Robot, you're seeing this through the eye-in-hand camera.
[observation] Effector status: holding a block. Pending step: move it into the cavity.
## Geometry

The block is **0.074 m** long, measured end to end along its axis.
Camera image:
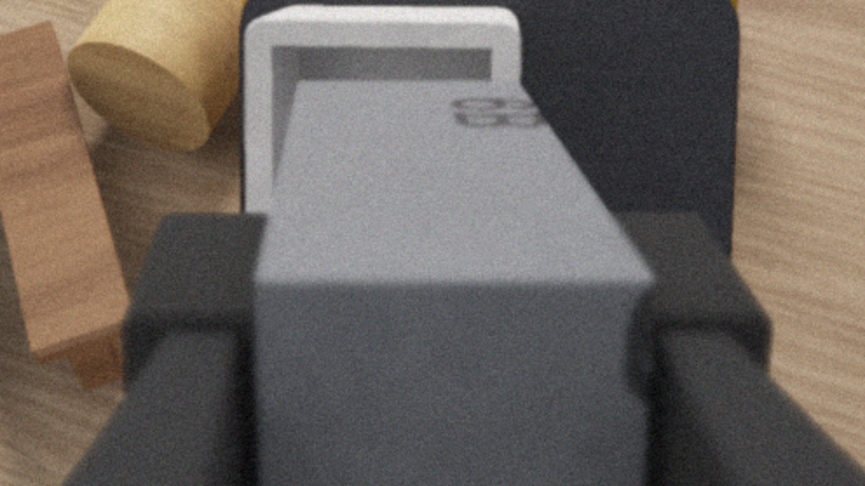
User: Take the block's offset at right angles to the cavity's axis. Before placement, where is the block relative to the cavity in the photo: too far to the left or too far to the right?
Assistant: It's too far to the right.
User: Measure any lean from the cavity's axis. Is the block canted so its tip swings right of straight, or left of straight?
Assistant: Left
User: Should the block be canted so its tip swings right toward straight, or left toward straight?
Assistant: Right
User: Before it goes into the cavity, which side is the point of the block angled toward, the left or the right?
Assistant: It's angled toward the left.
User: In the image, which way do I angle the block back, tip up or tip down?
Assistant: Tip down
